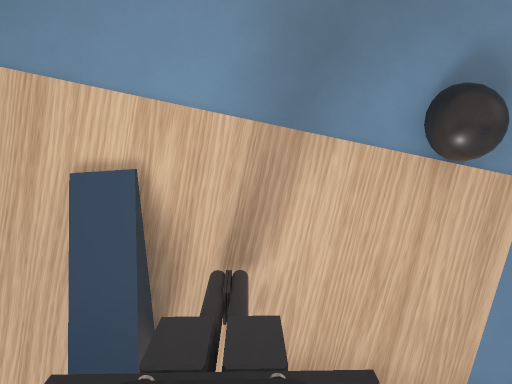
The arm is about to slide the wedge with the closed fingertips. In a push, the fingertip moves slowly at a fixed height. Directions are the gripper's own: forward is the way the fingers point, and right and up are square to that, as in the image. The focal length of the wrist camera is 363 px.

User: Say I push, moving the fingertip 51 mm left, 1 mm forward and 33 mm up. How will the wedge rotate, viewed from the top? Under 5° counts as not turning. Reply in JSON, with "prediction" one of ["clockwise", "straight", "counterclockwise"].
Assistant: {"prediction": "counterclockwise"}
